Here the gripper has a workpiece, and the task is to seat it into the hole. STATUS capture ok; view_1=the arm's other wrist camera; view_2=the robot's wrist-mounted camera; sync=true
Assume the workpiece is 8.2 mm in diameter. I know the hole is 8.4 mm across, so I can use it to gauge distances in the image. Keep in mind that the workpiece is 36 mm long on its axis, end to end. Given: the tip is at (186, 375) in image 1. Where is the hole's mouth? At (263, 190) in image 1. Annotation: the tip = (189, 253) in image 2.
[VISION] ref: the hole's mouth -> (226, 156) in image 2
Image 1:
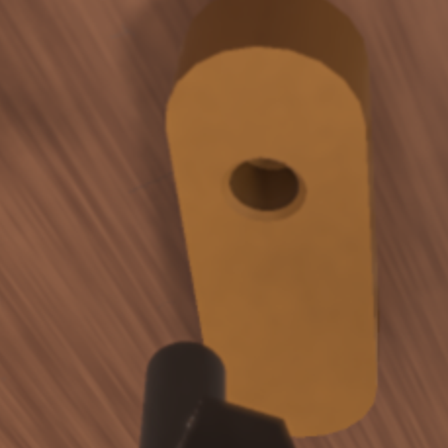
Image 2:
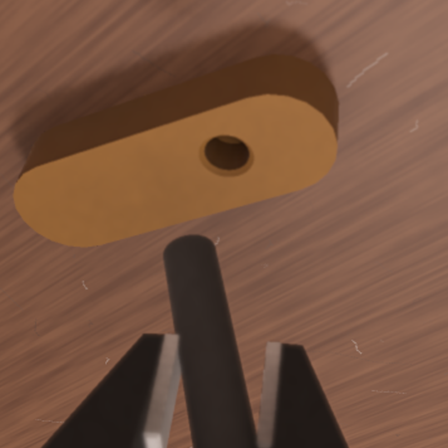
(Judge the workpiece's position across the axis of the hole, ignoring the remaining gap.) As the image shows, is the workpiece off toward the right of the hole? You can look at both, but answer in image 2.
No
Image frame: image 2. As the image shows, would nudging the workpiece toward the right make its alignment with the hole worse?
No
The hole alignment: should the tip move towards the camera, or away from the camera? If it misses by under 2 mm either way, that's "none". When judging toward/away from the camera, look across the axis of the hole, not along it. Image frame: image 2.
away
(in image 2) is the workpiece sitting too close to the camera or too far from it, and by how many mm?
too close to the camera, 4.5 mm
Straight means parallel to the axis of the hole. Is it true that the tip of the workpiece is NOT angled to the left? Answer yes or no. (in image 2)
no
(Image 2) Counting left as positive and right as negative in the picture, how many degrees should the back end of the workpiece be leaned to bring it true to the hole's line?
17°
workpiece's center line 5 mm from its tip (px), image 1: (184, 403)
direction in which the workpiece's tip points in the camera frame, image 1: [-0.02, -0.46, 0.89]
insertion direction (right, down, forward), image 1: [0.10, -0.67, 0.73]
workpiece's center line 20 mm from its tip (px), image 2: (209, 361)
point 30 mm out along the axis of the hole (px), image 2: (202, 281)
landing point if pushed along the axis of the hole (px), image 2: (214, 134)
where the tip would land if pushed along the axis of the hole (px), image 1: (218, 188)
